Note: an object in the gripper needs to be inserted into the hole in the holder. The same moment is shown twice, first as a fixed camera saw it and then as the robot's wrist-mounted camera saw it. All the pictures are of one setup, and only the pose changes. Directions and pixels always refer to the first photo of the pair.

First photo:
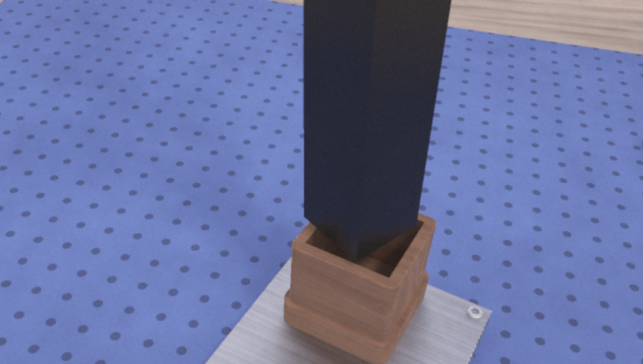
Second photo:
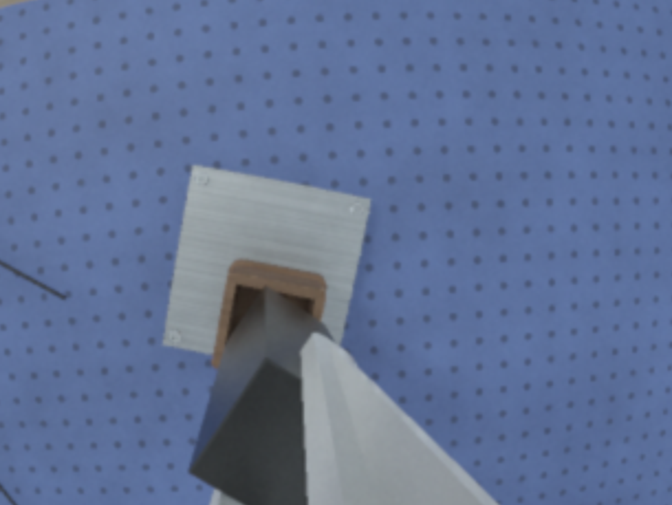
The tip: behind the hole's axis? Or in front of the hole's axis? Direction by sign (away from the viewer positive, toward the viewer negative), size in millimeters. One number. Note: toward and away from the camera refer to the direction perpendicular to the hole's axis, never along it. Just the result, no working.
0.9
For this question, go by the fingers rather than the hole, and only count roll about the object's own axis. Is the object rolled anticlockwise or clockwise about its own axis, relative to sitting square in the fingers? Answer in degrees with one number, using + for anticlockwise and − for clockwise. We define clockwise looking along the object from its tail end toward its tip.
0
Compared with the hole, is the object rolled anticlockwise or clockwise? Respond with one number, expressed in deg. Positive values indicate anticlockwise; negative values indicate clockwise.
-23
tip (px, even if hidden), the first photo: (359, 222)
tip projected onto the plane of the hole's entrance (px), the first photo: (358, 229)

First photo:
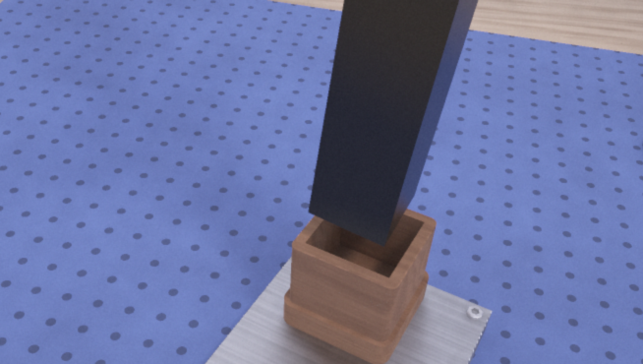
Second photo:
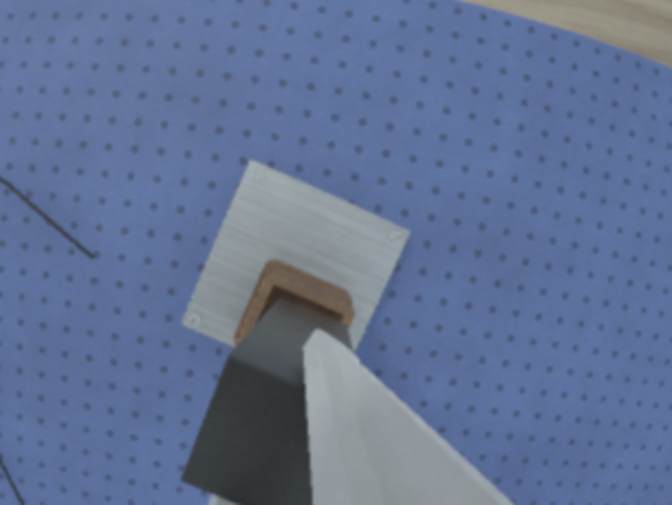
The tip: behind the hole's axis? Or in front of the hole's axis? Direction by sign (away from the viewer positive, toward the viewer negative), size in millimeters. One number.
0.7
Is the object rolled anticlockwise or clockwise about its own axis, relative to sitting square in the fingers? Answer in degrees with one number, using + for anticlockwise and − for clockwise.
12
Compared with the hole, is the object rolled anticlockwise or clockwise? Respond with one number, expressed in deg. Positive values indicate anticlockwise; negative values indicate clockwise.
2
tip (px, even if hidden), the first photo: (362, 205)
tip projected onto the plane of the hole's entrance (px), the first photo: (358, 229)

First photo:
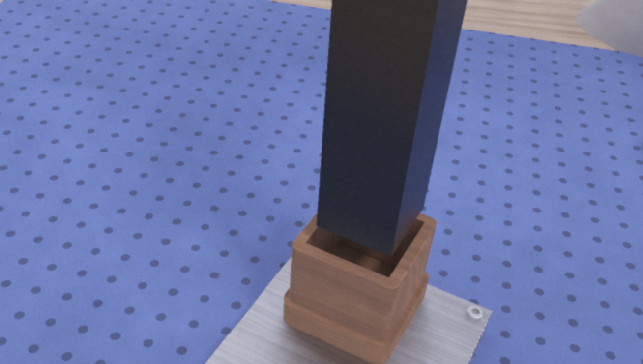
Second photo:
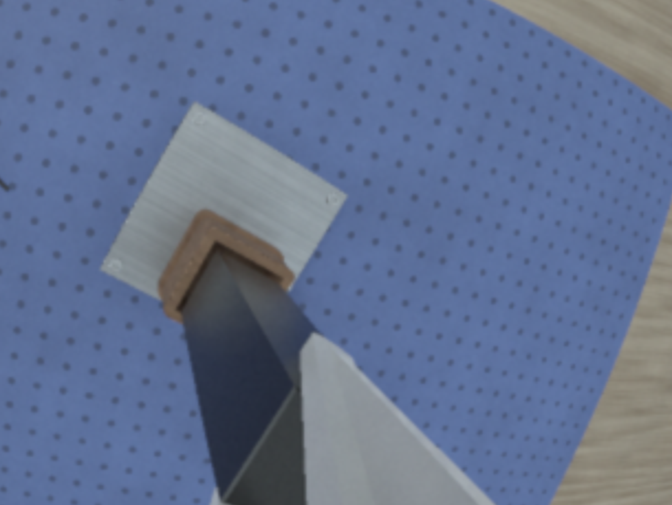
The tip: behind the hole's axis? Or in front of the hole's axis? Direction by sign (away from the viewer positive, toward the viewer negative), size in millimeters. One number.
-0.3
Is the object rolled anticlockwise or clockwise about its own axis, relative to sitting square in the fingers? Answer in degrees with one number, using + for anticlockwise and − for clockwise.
3
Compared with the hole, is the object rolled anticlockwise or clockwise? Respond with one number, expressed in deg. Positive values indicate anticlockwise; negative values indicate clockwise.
0
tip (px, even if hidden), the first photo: (370, 217)
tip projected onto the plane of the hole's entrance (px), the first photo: (368, 233)
